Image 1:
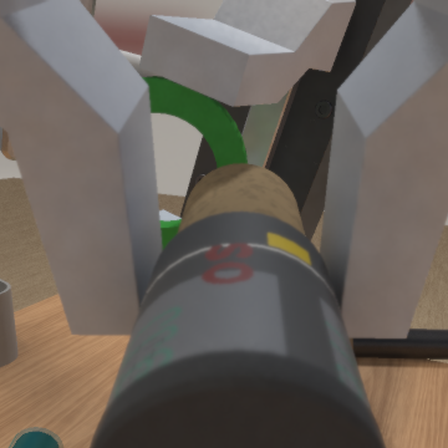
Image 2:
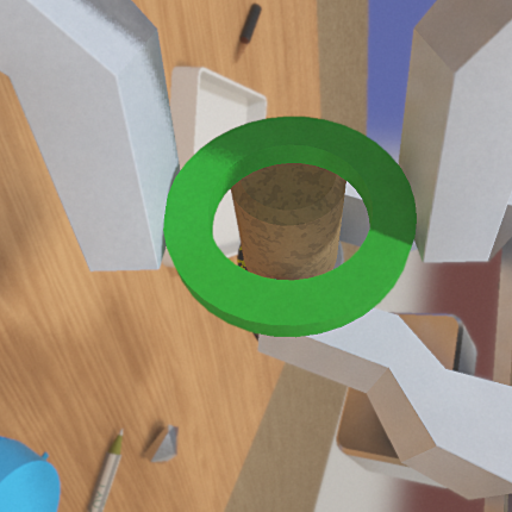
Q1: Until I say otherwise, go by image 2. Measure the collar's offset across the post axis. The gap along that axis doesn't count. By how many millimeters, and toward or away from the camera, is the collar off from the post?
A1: 17.9 mm toward the camera.
